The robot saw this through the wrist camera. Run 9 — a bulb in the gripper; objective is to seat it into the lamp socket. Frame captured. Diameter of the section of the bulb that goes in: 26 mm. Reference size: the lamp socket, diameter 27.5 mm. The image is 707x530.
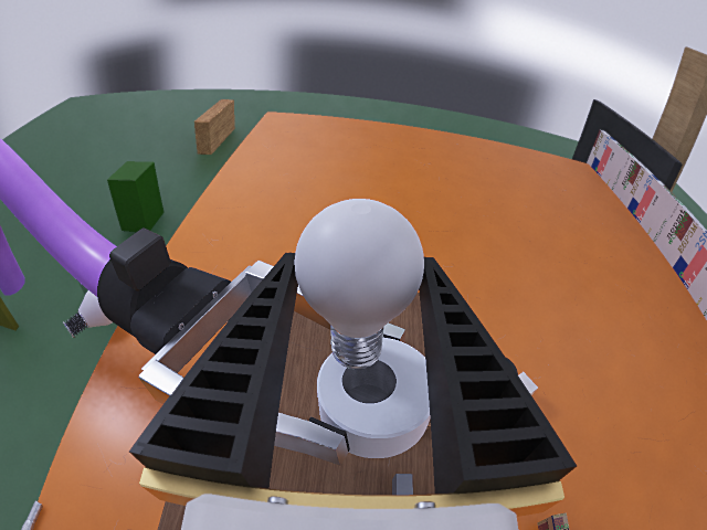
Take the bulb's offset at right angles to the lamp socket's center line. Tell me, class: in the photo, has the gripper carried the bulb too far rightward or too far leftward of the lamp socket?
It has carried it too far leftward.

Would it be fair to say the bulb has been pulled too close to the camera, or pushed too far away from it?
pushed
